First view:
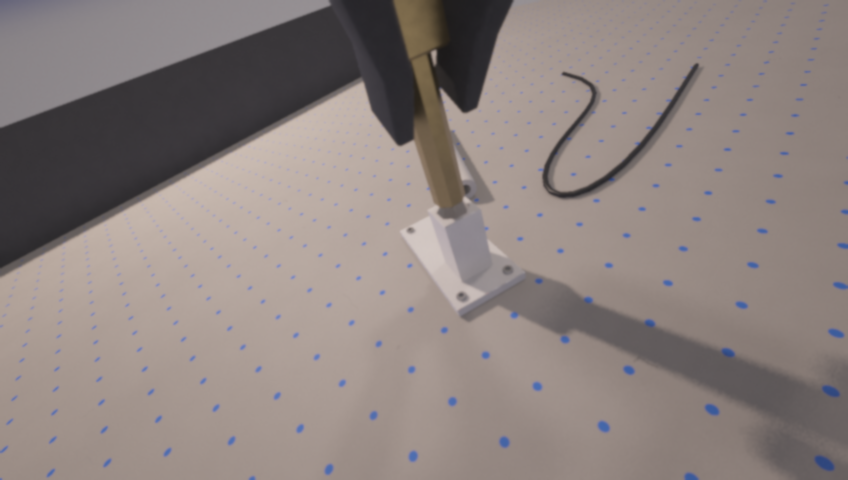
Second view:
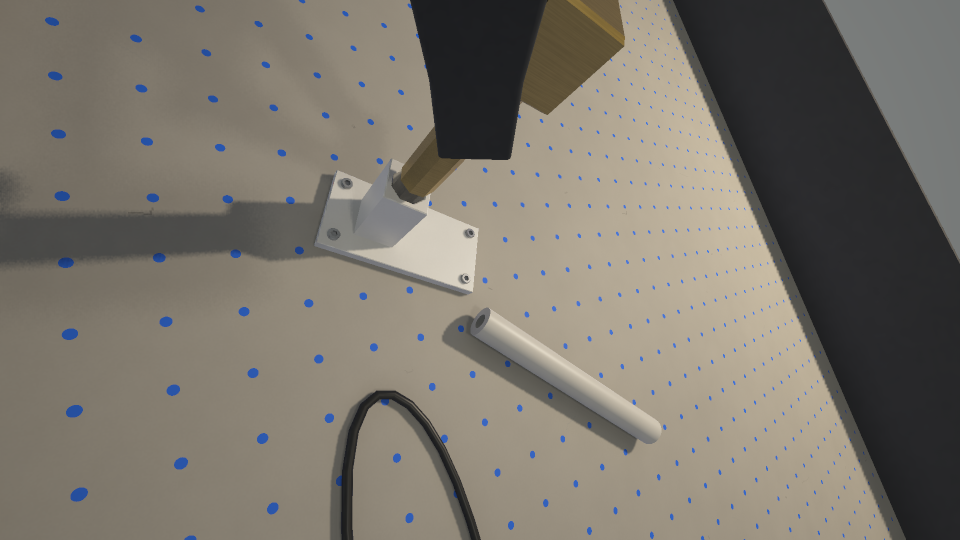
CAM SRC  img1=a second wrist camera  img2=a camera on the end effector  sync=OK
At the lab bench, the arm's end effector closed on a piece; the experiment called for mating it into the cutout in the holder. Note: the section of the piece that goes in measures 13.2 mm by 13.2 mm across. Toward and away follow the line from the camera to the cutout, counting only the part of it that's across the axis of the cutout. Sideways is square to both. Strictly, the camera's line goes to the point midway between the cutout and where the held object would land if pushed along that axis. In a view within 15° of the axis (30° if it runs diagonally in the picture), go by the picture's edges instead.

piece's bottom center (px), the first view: (449, 199)
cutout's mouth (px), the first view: (453, 209)
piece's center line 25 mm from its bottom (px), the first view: (435, 146)
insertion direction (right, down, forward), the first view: [0.28, 0.74, 0.62]
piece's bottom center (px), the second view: (417, 180)
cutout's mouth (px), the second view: (409, 186)
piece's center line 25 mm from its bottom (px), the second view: (451, 142)
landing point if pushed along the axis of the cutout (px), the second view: (411, 187)
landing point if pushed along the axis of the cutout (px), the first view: (452, 208)
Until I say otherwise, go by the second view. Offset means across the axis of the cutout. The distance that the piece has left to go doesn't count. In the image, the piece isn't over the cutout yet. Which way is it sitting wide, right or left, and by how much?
Right, 1 mm
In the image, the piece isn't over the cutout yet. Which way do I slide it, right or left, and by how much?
Left, 1 mm
